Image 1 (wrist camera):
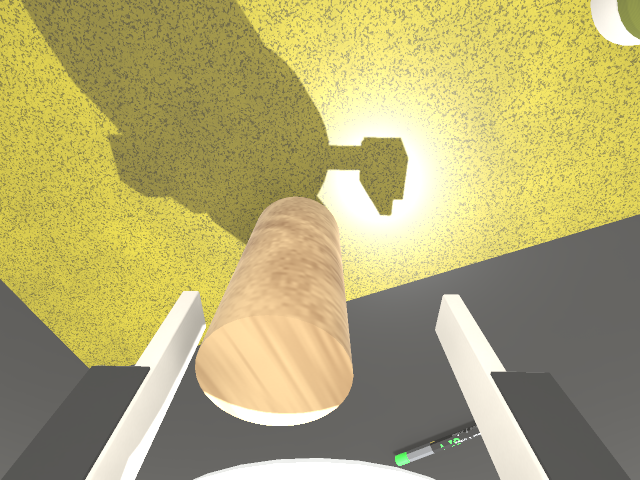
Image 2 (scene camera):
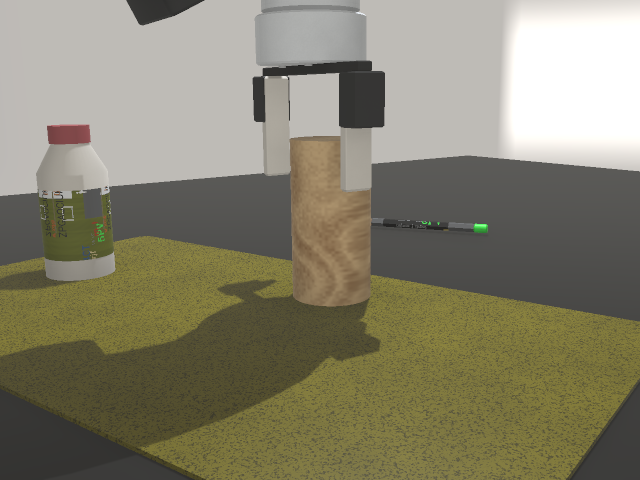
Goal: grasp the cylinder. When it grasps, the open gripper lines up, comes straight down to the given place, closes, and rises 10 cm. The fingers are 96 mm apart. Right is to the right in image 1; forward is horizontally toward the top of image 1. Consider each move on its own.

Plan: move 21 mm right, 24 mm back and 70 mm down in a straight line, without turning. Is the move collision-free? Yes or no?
No

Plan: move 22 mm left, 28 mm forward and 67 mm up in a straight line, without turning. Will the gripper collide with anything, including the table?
No

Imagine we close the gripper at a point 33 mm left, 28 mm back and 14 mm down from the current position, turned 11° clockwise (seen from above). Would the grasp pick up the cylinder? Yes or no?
No

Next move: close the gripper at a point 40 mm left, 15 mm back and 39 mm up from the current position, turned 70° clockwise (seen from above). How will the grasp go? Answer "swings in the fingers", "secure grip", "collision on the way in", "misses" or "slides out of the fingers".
misses

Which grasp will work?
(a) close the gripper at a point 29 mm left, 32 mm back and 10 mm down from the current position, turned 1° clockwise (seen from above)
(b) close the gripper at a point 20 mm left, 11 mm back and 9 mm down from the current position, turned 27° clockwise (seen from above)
(b)

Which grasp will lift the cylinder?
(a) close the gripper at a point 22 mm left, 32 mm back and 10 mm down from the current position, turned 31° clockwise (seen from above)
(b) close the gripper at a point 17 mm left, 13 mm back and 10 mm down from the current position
(b)

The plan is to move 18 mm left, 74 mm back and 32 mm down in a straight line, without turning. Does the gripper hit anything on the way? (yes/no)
no

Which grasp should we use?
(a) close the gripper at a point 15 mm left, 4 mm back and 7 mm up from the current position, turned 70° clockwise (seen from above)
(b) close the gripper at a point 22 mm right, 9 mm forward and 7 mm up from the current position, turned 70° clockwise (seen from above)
(a)

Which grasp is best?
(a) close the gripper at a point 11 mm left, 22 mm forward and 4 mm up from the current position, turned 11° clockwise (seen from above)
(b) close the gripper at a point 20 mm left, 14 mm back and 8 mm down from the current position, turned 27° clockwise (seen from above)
(b)

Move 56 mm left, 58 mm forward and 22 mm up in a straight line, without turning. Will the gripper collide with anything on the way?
No
